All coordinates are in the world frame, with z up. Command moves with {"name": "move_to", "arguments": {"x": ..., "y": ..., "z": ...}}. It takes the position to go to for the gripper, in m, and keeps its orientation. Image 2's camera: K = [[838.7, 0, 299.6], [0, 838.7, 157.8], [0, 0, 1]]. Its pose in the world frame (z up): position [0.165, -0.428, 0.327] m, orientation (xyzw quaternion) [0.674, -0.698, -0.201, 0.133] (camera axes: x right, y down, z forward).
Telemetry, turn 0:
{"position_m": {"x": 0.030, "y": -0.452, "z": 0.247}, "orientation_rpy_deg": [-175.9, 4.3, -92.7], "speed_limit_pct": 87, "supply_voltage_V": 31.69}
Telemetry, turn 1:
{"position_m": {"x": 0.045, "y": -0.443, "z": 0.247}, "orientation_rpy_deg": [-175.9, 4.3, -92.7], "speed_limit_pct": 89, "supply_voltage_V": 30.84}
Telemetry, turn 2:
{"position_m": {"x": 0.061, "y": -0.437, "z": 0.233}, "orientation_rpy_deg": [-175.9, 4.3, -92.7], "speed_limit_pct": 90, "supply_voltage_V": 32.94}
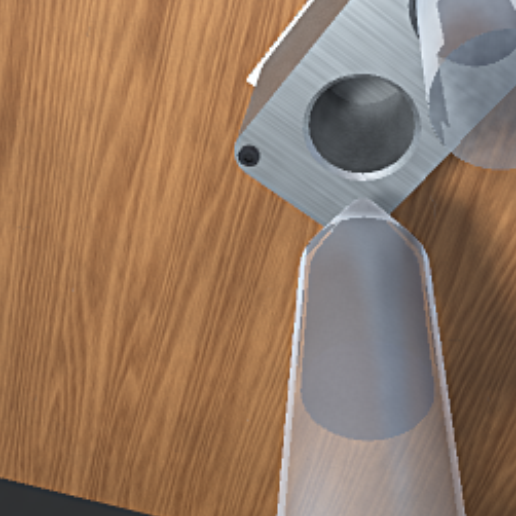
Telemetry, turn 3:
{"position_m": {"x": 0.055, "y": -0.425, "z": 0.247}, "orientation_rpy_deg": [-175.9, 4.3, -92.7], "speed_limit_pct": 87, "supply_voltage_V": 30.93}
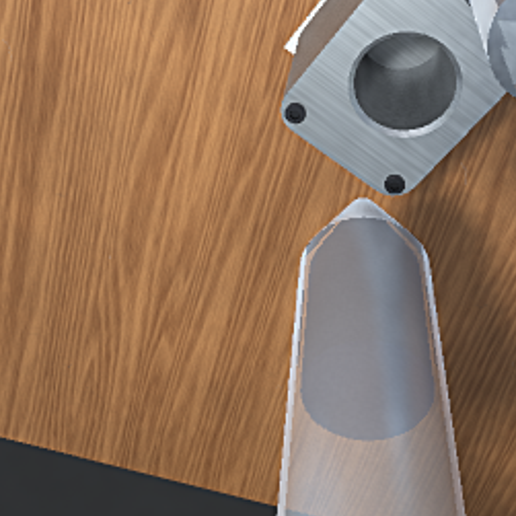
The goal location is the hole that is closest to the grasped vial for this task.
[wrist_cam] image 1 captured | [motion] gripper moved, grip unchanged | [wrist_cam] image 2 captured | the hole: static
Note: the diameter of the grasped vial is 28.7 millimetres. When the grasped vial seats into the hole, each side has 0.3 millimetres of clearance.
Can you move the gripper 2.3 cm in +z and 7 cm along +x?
{"name": "move_to", "arguments": {"x": 0.125, "y": -0.425, "z": 0.270}}
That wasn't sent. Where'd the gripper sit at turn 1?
{"x": 0.045, "y": -0.443, "z": 0.247}
